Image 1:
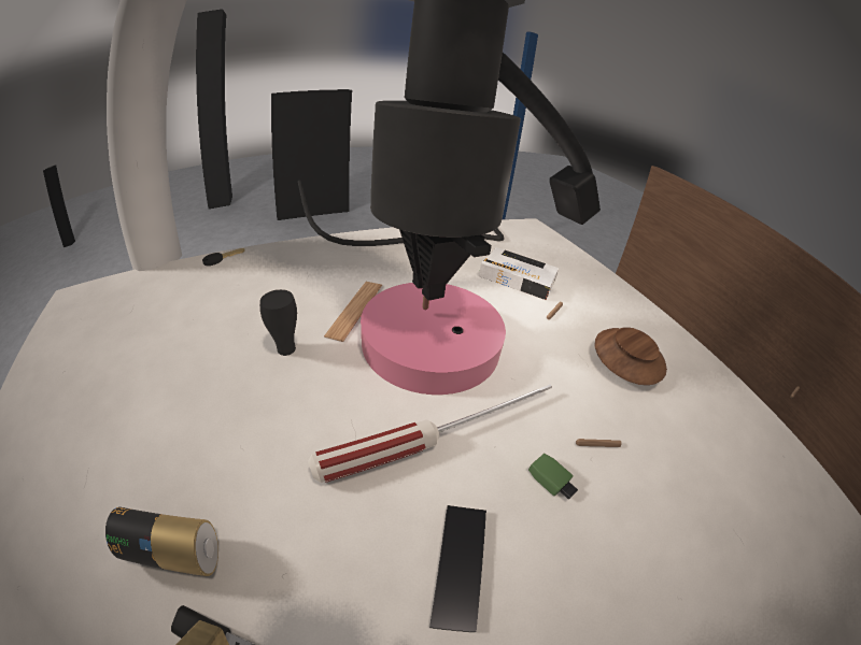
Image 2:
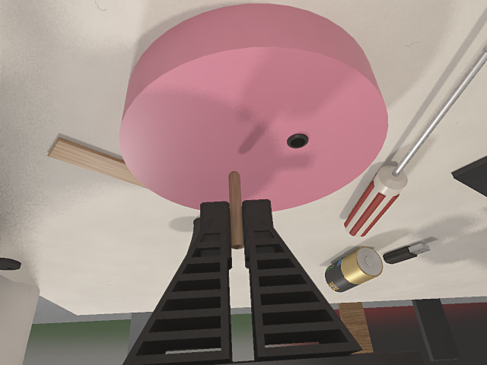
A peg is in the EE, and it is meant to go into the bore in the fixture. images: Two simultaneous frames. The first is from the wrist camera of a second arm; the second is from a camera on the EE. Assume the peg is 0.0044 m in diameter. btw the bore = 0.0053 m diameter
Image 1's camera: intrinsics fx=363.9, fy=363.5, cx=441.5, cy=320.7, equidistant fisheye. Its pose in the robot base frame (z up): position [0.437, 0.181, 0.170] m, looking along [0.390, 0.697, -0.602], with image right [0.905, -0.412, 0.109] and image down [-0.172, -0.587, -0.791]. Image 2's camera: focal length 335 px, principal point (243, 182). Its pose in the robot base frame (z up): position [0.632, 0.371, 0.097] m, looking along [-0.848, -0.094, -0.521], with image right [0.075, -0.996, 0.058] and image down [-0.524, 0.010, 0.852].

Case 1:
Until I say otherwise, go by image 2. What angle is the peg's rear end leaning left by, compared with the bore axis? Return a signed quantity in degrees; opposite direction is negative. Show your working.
Tip at (233, 172)
30 mm back along its center line: (237, 245)
If it were straight, that would be at (237, 245)
The difference has a component of 0.0 px right
At about 2.94 px/mm, that's 0.0 / 2.94 = 0.0 mm
Its rear end leans asin(0.0 / 30) = 0° that way
Answer: 0

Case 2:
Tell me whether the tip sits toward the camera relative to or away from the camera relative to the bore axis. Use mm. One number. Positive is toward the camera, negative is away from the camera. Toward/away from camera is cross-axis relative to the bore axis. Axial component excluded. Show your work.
Image 2: tip at (233, 172), bore at (297, 142)
Image 1: tip at (425, 309), bore at (457, 329)
Let g be the gap along the axis, d the offset away from image 2's camera, and s the offset to the right in image 2
s ≈ -24.9 mm
In image 2 it looks 6.4 mm out along the axis: 0.8 g + 0.6 d + 0.08 s = 6.4
In image 1 it looks 9.6 mm out along the axis: 0.79 g - 0.42 d - 0.44 s = 9.6
Solving: g = 3.3 mm, d = 9.5 mm
Answer: -9.5
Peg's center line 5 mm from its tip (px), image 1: (425, 303)
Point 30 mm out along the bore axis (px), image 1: (464, 290)
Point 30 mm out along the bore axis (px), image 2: (311, 217)
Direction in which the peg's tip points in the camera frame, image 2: [-0.06, -0.85, 0.52]
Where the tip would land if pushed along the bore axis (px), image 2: (233, 165)
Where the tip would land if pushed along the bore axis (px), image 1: (424, 313)
